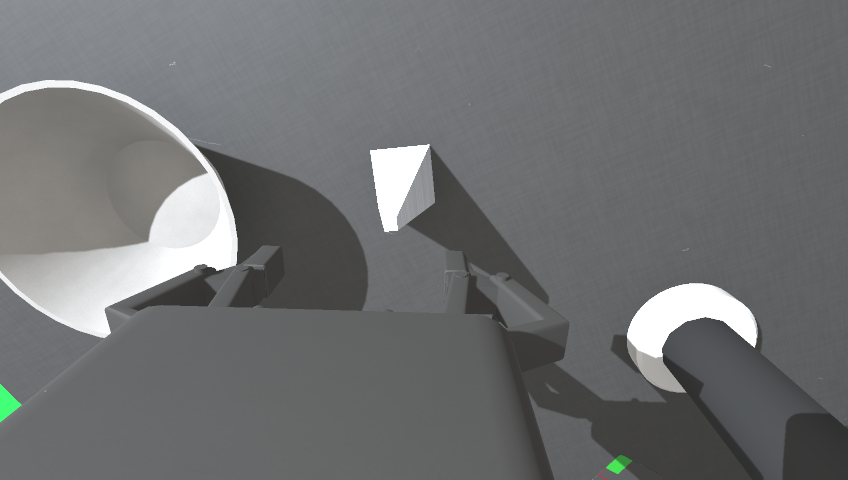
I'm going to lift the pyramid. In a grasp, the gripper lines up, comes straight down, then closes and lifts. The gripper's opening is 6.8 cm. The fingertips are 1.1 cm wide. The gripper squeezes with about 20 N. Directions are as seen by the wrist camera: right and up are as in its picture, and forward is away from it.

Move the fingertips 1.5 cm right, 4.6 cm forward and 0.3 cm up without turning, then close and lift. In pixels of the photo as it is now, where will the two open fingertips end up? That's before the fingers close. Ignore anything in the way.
(339, 251) and (466, 254)

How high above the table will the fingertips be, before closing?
8.4 cm

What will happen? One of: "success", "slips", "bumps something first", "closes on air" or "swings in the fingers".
closes on air
